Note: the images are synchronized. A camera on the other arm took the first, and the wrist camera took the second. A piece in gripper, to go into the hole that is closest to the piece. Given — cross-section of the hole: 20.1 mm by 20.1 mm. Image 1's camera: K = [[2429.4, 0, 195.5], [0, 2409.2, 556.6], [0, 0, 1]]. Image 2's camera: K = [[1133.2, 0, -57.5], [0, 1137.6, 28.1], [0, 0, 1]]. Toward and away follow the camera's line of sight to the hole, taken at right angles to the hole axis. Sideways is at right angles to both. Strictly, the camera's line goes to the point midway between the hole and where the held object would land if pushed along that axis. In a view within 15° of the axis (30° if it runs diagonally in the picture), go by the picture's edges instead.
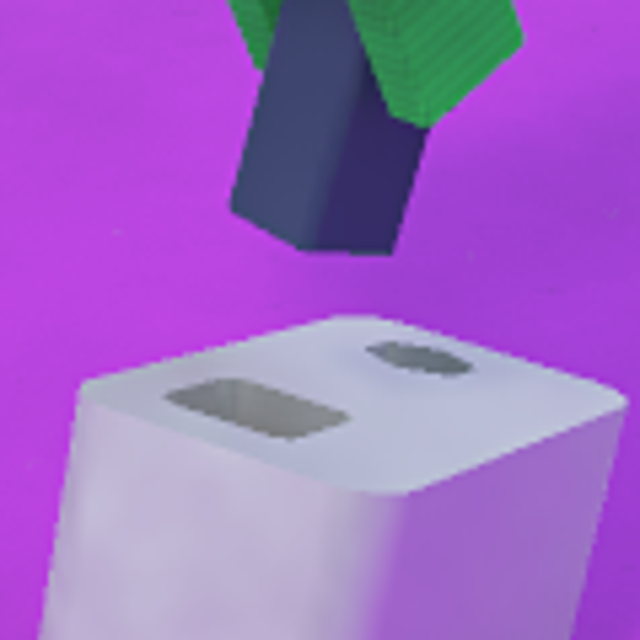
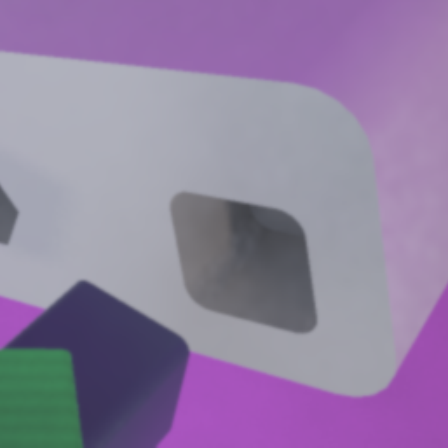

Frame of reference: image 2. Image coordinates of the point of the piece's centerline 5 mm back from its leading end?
(102, 377)
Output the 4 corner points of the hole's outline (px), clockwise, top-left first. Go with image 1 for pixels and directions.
(152, 397), (232, 375), (361, 417), (286, 442)
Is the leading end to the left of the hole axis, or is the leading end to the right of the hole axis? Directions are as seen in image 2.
Left
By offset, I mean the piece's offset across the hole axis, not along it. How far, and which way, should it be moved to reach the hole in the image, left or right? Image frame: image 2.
4.0 mm right
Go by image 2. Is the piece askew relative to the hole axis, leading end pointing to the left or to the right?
Right
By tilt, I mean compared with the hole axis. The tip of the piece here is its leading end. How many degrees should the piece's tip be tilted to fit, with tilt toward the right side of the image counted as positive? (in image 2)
-3°
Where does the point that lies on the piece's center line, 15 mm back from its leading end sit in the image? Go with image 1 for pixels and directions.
(341, 120)
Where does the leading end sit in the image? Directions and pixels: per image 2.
(123, 355)
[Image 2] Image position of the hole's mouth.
(241, 262)
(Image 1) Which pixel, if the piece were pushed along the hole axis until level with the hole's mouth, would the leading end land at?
(277, 401)
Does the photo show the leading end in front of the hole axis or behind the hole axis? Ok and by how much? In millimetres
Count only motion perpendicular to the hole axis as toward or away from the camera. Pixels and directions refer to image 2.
3.1 mm behind
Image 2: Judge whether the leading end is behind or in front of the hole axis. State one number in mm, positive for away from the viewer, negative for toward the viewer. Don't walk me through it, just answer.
3.1
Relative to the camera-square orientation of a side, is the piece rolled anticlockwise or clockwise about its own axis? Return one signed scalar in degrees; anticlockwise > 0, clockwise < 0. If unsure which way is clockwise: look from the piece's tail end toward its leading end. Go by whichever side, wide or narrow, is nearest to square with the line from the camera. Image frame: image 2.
22
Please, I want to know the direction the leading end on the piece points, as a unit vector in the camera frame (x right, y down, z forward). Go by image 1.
[-0.25, 0.90, 0.37]
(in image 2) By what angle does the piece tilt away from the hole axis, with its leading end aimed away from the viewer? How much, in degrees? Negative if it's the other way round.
4
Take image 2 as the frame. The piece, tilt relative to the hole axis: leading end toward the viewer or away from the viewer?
Away
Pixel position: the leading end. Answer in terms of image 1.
(309, 232)
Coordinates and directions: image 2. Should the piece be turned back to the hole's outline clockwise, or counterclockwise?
counterclockwise
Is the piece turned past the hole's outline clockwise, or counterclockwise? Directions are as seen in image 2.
clockwise
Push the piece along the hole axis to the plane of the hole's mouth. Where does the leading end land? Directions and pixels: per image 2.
(208, 254)
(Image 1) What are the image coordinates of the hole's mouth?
(258, 407)
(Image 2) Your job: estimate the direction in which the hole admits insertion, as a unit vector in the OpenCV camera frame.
[0.62, -0.42, 0.66]
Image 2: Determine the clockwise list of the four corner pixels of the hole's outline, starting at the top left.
(165, 187), (302, 213), (320, 339), (188, 304)
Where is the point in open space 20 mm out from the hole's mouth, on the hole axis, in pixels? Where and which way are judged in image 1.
(286, 259)
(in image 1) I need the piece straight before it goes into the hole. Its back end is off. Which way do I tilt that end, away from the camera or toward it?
Away from the camera.
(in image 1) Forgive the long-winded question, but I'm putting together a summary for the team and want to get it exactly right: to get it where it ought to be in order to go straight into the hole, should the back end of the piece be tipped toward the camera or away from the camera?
Away
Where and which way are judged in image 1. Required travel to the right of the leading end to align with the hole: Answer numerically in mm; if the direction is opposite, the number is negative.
-2.3
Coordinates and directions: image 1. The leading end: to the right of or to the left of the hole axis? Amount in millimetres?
2.3 mm right
